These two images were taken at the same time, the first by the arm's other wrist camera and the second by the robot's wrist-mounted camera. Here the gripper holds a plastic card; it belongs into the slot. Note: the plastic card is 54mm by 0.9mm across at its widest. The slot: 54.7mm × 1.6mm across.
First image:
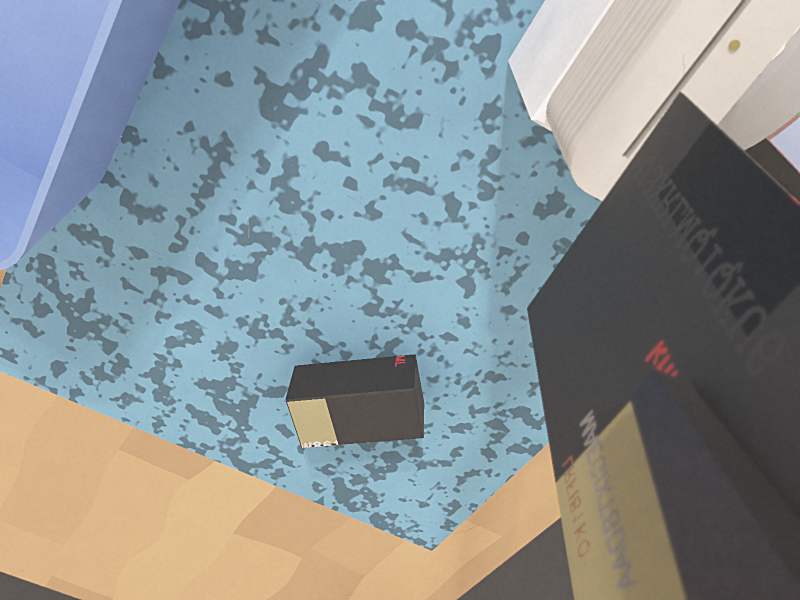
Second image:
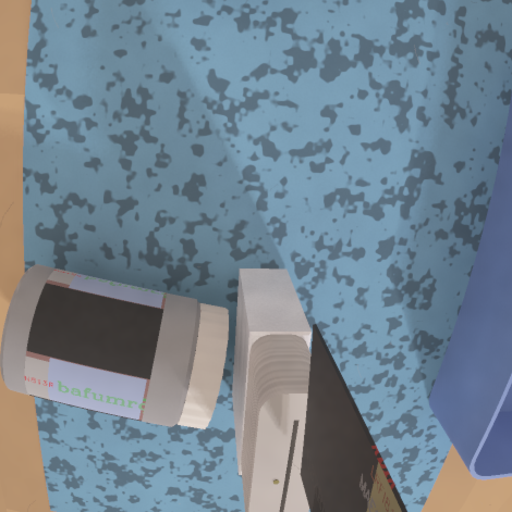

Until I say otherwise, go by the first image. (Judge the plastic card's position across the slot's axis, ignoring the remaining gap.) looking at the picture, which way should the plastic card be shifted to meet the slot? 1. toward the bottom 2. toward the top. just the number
2

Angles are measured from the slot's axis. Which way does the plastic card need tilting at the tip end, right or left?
Left

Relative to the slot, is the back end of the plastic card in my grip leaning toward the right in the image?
No

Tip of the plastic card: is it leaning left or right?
Right.

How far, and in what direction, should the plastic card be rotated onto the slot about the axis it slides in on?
3 degrees clockwise

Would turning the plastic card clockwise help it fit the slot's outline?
Yes.

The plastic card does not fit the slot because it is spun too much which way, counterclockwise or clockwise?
counterclockwise

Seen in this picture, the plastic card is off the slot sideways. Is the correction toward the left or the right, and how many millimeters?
Toward the right, 18.7 mm

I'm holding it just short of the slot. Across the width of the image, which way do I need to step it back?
To the right.
